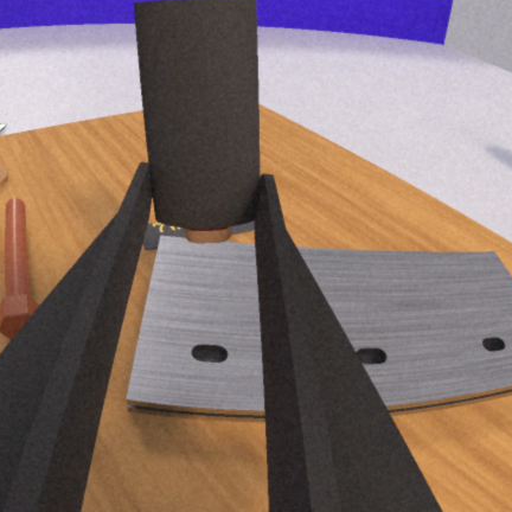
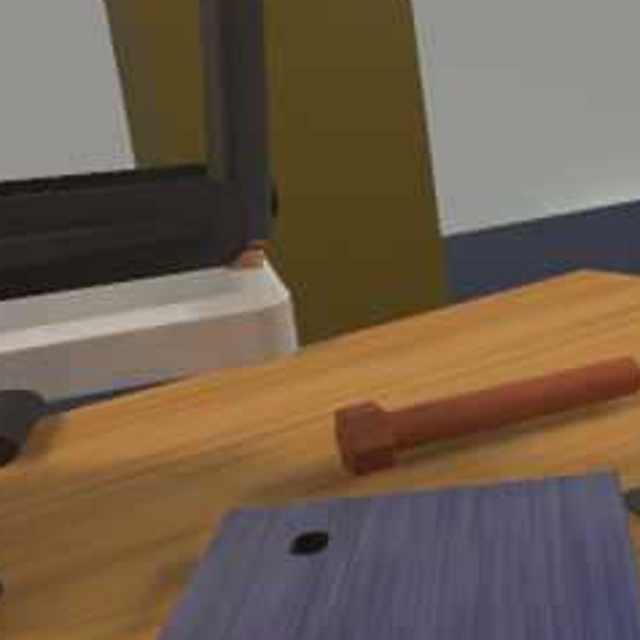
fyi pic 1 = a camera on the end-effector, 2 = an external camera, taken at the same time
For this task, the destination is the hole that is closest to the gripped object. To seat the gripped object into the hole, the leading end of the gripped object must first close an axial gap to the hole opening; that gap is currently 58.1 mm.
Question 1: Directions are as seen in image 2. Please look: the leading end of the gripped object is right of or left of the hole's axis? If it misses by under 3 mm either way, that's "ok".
left

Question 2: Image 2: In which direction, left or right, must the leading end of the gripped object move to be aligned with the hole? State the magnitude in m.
0.004 m right

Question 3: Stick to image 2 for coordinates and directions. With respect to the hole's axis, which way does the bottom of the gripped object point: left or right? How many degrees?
7° left

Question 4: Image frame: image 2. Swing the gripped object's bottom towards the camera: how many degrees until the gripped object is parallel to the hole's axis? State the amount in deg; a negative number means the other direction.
-7

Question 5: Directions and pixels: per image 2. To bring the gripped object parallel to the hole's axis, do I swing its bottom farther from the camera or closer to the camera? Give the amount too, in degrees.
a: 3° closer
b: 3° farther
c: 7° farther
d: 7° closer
c

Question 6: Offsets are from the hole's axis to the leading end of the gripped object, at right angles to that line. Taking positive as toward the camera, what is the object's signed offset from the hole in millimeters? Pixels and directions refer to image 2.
-6 mm

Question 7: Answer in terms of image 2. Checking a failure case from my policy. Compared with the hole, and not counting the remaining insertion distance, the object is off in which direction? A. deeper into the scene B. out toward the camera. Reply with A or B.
A

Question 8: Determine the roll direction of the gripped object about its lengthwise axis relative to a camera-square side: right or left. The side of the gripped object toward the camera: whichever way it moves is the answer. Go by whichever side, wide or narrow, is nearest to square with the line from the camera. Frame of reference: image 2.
left

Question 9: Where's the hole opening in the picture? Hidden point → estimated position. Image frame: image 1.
(209, 353)

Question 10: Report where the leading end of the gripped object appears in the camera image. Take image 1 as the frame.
(208, 235)

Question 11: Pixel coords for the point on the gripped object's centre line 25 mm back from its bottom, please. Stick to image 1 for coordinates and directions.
(202, 144)

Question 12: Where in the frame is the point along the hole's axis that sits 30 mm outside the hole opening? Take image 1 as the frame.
(217, 297)

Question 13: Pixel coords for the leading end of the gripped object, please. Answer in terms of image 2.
(243, 268)

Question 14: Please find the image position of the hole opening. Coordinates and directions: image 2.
(309, 543)

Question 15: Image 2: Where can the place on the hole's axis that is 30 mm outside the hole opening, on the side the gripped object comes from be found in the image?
(287, 406)

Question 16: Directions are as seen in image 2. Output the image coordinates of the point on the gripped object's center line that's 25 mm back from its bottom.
(238, 140)

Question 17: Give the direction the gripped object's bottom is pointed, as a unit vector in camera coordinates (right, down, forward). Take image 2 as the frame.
[0.02, 0.98, 0.18]

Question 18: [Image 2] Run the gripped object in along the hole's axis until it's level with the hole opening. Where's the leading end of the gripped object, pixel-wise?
(289, 536)

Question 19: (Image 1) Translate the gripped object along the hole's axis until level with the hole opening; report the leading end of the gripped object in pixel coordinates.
(194, 363)

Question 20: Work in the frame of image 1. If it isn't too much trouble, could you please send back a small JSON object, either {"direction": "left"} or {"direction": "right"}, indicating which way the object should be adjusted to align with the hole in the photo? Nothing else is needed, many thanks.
{"direction": "right"}

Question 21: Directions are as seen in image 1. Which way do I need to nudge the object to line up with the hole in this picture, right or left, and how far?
Right, 5 mm
